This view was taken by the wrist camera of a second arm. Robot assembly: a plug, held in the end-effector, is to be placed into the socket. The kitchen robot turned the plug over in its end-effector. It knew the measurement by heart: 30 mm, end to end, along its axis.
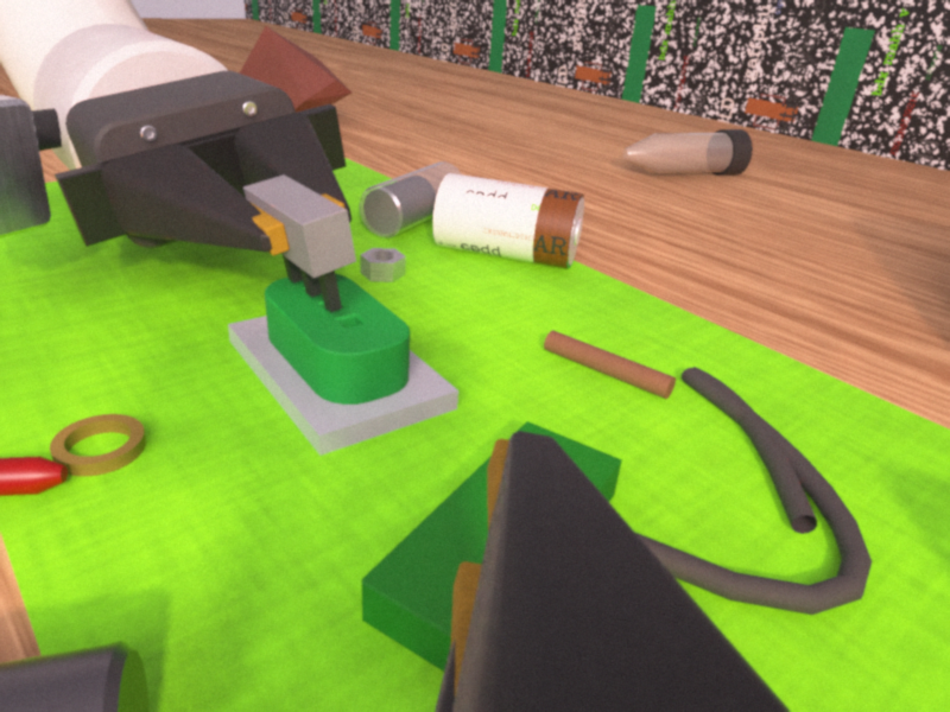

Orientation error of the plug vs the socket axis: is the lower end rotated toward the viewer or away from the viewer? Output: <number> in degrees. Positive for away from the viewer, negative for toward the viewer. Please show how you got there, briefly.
If it were straight, the plug would be seen about 65° from end-on
It's seen about 62° from end-on
Its tail end leans 65 - 62 = 3° toward the viewer, so its lower end points away from the viewer
=> +3
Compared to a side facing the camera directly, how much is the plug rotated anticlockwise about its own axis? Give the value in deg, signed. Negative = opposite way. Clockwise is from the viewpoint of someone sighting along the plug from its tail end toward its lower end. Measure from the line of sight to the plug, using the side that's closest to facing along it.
+22
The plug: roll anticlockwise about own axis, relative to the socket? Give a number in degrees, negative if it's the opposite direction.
+3
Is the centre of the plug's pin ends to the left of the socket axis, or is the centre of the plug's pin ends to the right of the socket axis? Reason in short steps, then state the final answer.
Lower end at [314, 293], socket at [333, 304]
Gap along the axis ≈ 3.7 mm
Pushed straight in, it lands at [314, 304]
Its miss has a component of 18.1 px to the left
Scale that way ≈ 3.38 px/mm
Offset = 18.1 / 3.38 = 5.4 mm
=> left
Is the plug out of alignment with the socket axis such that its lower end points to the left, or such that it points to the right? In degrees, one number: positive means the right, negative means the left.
+8
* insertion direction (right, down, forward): [-0.07, 0.87, 0.50]
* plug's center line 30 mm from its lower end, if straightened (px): [309, 194]
